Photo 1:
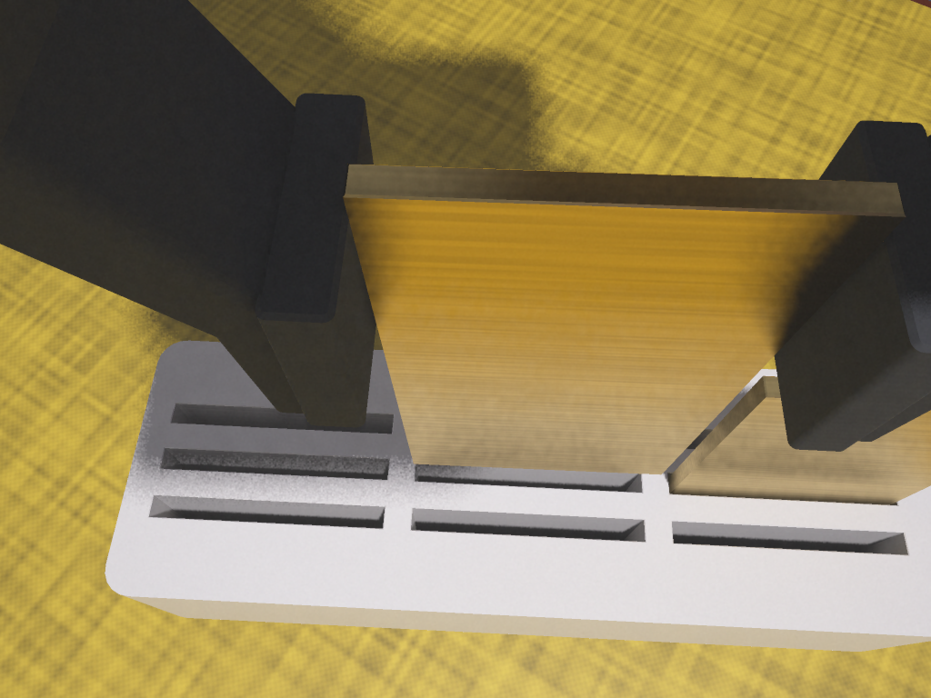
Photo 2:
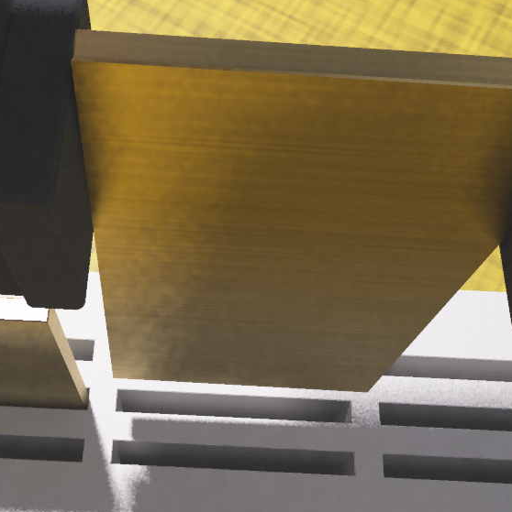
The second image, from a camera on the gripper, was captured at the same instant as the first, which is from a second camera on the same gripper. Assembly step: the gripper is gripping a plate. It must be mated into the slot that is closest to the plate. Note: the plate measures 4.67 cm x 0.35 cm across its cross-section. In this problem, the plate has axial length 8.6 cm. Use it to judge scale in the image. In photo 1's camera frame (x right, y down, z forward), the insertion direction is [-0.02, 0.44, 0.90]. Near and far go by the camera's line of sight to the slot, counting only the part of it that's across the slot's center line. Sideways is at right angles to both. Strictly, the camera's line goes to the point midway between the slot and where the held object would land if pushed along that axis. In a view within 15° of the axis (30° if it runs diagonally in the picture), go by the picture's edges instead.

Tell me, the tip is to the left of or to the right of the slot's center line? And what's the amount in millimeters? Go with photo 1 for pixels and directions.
right, 0.6 mm
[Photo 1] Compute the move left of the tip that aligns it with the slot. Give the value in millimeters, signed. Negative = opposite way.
0.6
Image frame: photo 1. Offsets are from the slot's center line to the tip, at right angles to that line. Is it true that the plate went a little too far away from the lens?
No
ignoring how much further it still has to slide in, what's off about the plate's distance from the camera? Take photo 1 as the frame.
it's too close
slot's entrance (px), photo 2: (234, 406)
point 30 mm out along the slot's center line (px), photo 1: (545, 426)
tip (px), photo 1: (537, 460)
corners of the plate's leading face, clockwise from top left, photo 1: (415, 446), (660, 457), (661, 474), (413, 464)
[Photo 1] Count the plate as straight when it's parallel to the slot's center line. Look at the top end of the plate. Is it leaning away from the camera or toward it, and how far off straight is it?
Toward the camera, 2.8 degrees
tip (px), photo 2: (240, 376)
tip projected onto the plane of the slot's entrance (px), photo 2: (233, 397)
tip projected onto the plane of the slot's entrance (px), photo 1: (528, 484)
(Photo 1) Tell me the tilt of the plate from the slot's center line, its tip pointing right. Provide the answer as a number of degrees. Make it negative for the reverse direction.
0.5
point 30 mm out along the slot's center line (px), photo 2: (248, 364)
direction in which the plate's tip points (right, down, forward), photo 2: [-0.05, 0.48, 0.88]
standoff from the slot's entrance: 16.1 mm
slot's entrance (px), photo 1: (528, 476)
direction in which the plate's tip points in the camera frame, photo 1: [0.01, 0.41, 0.91]
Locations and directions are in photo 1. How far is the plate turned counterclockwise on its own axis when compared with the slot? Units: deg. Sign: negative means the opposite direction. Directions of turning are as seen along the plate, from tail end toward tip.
0.0
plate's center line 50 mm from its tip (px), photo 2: (284, 253)
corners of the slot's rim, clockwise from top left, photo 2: (117, 389), (351, 400), (352, 423), (115, 411)
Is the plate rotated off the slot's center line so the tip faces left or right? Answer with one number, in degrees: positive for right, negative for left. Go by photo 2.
-1.5
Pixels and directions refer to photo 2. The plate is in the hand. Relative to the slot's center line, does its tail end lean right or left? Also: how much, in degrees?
right, 1.5°
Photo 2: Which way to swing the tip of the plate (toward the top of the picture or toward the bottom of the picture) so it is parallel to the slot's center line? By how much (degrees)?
up, 2.4°
